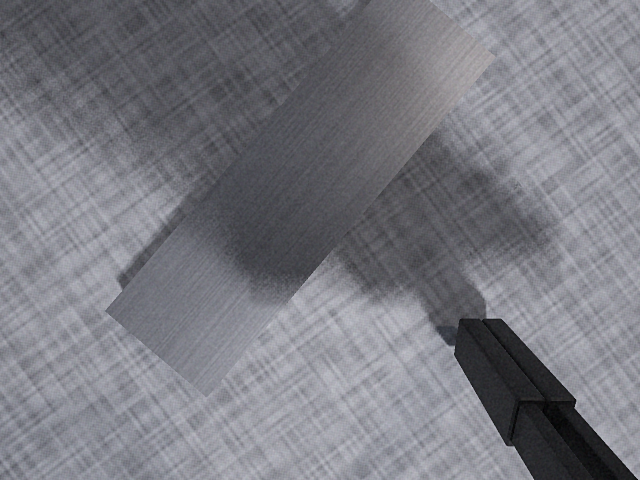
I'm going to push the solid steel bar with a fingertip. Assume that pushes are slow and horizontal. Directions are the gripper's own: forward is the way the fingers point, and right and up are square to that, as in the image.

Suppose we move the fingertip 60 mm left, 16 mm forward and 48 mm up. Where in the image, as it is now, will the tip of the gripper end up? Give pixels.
(300, 185)

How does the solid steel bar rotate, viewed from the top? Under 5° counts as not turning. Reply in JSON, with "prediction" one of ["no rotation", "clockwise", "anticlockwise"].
{"prediction": "no rotation"}

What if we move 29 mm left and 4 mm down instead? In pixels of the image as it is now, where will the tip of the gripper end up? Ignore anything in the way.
(391, 347)
